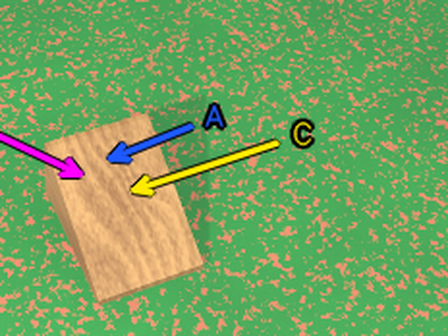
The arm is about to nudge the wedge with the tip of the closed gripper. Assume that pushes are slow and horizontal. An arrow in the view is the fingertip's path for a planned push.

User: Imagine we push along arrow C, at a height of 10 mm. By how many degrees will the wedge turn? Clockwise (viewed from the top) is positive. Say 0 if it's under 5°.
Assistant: 0
